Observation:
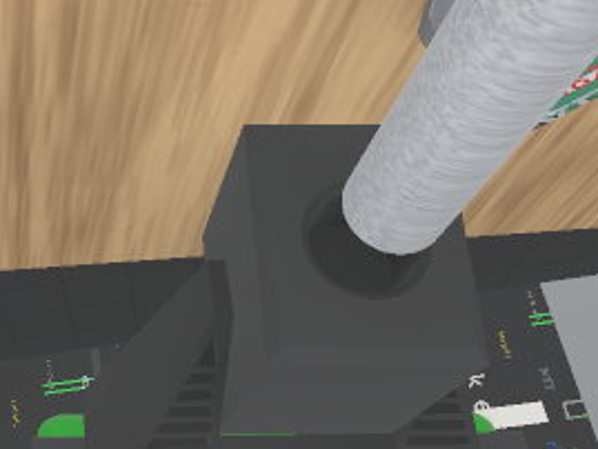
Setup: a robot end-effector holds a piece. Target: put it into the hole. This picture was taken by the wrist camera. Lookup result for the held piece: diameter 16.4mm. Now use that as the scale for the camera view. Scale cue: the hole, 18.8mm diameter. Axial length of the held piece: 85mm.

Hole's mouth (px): (366, 237)
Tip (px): (393, 206)
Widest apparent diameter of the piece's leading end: 107 px
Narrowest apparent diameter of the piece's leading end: 89 px
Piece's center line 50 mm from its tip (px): (521, 30)
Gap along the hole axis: 11 mm
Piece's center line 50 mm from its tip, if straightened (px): (525, 30)
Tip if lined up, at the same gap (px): (385, 212)
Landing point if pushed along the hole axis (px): (374, 232)
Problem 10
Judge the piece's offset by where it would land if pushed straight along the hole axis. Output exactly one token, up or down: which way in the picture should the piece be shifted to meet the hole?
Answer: down
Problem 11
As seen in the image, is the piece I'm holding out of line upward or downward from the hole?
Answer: upward
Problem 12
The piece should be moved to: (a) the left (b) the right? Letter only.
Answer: a
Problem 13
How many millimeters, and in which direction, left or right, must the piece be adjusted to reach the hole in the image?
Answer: 1 mm, left
